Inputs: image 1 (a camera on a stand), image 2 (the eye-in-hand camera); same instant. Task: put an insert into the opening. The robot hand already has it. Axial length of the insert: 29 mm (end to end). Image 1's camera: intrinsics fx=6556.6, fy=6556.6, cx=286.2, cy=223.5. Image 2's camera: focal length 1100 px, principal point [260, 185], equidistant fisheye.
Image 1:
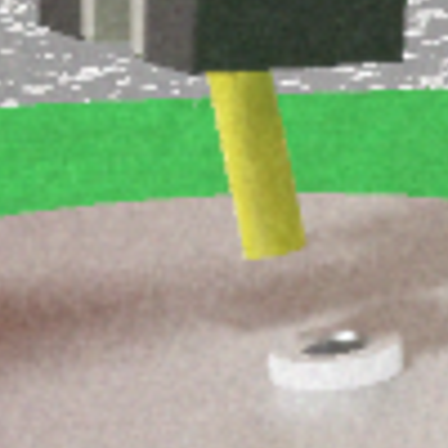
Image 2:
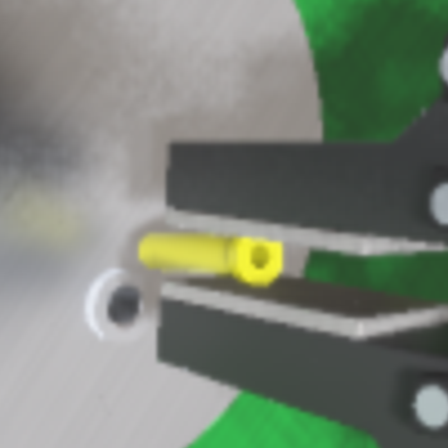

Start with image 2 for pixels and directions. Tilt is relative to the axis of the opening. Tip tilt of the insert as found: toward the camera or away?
As found, the tip is tilted 5.0° away from the camera.
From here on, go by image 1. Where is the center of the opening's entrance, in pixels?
[334, 344]
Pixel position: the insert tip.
[276, 250]
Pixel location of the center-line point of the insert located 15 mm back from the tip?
[244, 97]
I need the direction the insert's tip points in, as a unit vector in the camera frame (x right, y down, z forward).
[0.20, 0.96, 0.19]
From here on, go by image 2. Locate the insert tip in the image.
[154, 250]
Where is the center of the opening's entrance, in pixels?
[125, 307]
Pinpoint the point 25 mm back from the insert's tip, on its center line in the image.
[243, 255]
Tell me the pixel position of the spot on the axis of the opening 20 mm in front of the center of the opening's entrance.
[195, 328]
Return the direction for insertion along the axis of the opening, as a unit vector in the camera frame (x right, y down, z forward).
[-0.64, -0.08, 0.77]
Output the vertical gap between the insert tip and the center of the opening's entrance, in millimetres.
7.2 mm
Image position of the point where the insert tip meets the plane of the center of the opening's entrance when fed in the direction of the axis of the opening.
[130, 245]
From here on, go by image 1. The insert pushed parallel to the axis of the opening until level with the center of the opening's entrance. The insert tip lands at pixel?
[283, 322]
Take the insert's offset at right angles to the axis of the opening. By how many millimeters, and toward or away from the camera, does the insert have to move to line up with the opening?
9.4 mm toward the camera.
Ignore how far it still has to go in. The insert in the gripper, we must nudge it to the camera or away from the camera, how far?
To the camera, 9.4 mm.
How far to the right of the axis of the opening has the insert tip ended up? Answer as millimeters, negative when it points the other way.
-4.6
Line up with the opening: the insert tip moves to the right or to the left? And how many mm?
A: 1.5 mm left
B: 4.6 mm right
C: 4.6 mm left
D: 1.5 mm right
B
